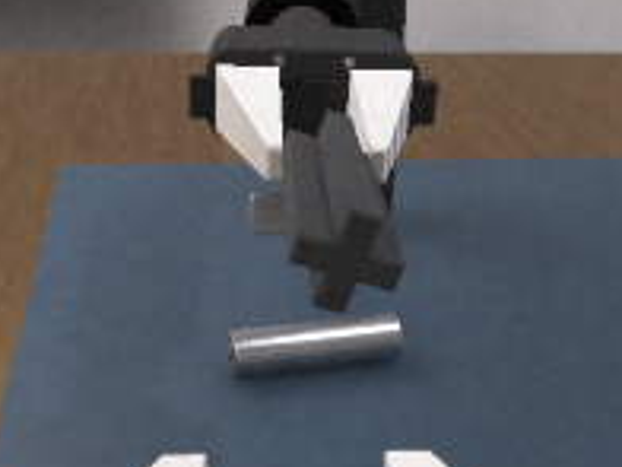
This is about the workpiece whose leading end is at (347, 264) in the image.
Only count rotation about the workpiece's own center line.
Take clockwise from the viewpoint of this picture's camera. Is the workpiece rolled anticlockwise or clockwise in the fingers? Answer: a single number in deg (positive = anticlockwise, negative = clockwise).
-16
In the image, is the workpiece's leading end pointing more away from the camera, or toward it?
toward
